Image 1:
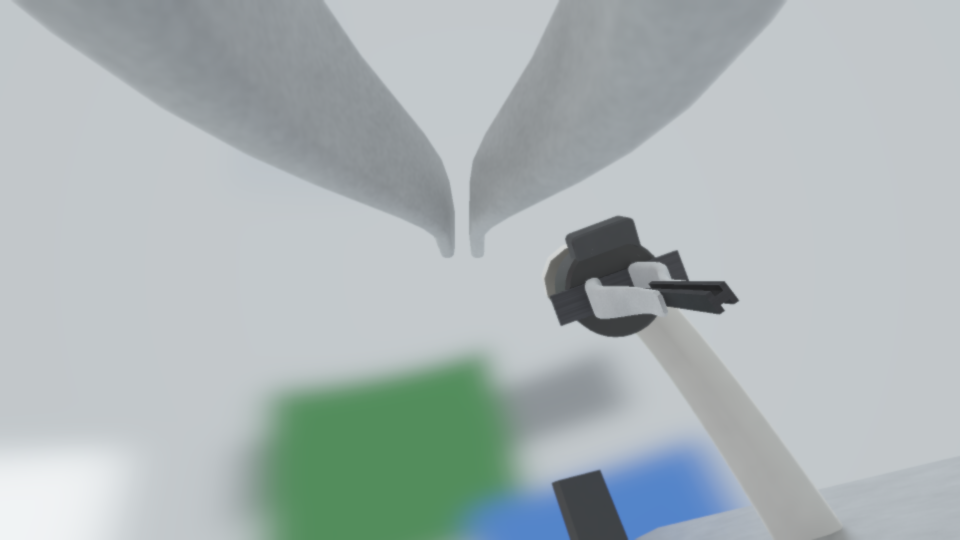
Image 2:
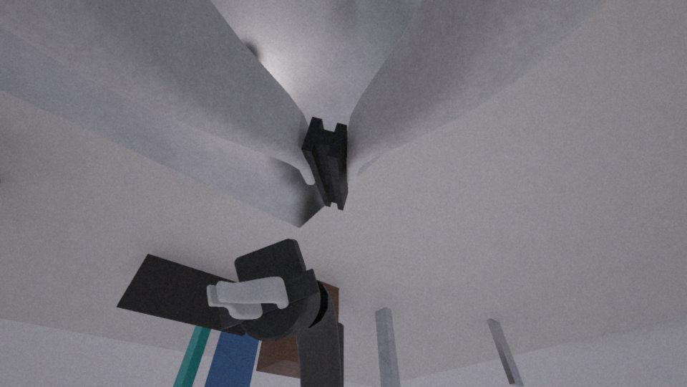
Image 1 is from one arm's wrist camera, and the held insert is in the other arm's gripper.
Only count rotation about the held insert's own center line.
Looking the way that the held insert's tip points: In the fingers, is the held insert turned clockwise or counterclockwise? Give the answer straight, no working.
Clockwise
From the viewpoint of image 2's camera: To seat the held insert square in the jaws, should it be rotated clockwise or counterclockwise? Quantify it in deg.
Counterclockwise, 16°
